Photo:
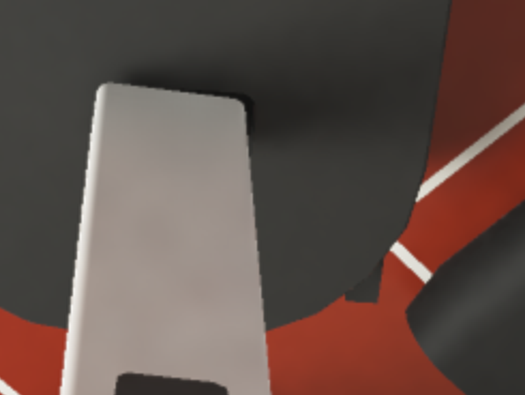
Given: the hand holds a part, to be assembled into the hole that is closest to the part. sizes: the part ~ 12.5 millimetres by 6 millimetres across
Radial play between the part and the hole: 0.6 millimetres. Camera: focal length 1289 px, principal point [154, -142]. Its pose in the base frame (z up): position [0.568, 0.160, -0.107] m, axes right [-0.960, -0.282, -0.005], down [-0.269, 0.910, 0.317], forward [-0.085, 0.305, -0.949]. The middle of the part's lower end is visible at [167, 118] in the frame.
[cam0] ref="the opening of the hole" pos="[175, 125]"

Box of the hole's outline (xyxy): [94, 84, 258, 166]
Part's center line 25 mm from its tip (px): [164, 315]
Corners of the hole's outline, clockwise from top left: [98, 84], [258, 94], [250, 166], [94, 157]
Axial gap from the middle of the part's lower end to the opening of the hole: 1 mm
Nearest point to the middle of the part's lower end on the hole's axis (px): [175, 133]
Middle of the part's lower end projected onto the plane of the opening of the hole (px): [167, 110]

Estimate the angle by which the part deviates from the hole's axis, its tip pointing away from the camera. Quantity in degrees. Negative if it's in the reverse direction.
-1

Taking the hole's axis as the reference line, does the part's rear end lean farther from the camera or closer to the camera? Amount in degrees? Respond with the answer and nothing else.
Farther, 1 deg

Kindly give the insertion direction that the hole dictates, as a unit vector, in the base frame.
[0.00, 0.00, -1.00]

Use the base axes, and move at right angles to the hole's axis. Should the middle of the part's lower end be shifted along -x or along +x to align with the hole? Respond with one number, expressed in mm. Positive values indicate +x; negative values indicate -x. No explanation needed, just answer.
-1

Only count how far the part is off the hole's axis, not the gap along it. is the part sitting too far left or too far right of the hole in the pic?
too far left

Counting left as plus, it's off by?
1 mm

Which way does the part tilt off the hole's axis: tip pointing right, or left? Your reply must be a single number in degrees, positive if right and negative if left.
1

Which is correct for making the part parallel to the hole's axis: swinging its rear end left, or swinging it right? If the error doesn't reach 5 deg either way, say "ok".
ok

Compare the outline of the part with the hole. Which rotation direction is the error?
Clockwise

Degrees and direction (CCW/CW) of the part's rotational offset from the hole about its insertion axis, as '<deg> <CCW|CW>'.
4 CW

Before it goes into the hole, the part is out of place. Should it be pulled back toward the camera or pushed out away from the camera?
Pushed out

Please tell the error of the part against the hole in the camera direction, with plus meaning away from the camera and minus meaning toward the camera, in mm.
-1 mm

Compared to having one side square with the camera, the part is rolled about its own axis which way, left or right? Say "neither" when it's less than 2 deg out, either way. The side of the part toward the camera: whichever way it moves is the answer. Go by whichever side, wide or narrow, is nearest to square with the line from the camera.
Right
